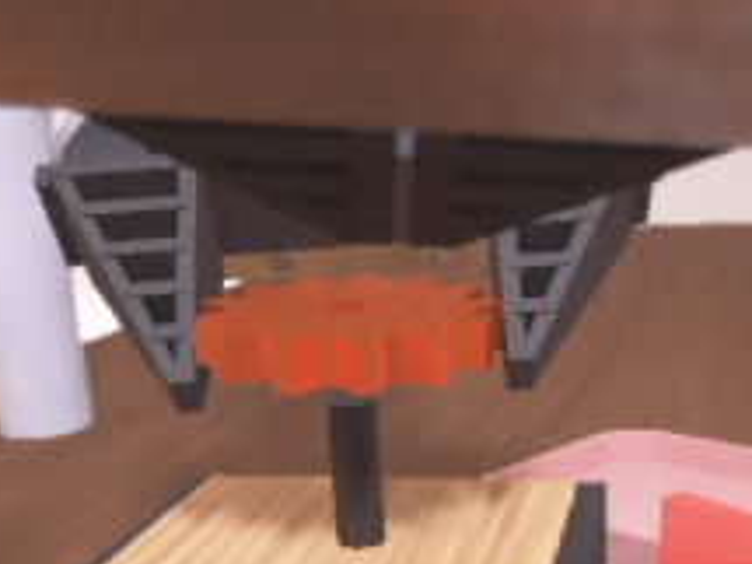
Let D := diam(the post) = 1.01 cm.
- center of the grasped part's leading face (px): (348, 350)
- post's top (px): (351, 400)
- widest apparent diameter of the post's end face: 51 px
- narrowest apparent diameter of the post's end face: 12 px
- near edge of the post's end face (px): (351, 406)
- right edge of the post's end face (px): (377, 398)
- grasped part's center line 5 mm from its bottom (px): (347, 324)
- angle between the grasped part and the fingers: 56.4 deg
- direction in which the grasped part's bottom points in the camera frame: [0.02, 0.91, 0.41]
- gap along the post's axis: 10.5 mm
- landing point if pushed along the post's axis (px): (352, 405)
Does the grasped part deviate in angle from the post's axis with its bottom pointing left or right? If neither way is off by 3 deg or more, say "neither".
neither
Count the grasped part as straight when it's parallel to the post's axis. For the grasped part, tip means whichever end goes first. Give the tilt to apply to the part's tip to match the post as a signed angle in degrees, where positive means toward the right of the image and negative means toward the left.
+2.3°
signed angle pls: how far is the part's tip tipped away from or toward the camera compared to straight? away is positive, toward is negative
+3.6°
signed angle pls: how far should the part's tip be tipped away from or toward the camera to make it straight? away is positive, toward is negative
-3.6°
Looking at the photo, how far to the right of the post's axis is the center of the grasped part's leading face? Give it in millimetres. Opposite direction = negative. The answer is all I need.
0.2
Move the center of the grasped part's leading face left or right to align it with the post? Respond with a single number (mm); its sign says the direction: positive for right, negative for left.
-0.2
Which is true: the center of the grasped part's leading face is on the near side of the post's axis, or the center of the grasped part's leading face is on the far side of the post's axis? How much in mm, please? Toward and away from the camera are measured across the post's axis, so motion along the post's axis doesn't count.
Can't tell exactly from this view: somewhere between 13.0 mm to the near side and 1.0 mm to the near side. A closer look or another angle would help.
